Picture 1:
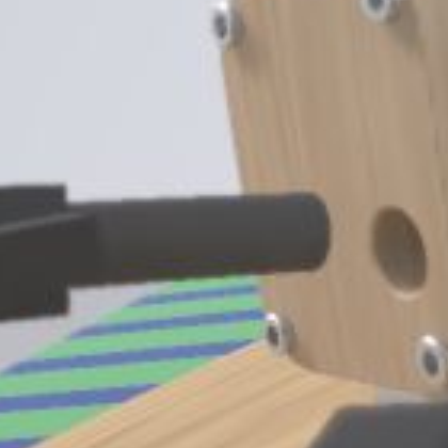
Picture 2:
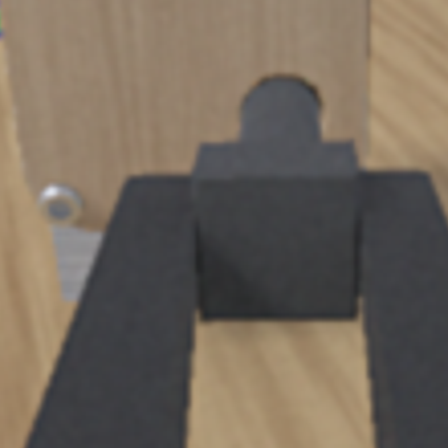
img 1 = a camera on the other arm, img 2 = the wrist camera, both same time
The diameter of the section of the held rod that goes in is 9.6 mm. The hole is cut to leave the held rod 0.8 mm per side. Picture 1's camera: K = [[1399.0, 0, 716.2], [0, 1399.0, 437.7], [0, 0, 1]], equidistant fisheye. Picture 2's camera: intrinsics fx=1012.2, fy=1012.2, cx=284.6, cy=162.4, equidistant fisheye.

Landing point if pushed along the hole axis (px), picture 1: [389, 210]
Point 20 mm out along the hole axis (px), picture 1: [263, 292]
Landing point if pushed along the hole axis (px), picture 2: [280, 77]
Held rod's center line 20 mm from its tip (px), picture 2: [279, 164]
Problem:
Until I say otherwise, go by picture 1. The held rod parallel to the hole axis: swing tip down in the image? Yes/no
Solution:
No
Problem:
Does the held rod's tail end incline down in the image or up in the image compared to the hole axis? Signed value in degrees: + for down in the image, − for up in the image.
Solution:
-11
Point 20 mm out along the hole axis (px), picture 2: [284, 186]
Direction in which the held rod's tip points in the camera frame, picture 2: [0.00, -0.30, 0.95]
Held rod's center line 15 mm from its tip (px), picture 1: [200, 237]
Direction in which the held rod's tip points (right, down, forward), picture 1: [0.67, -0.13, 0.73]
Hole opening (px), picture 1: [397, 252]
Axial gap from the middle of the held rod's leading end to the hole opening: 12 mm
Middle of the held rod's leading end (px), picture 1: [310, 231]
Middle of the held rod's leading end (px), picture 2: [281, 116]
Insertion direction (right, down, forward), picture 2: [-0.01, -0.47, 0.88]
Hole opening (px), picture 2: [283, 114]
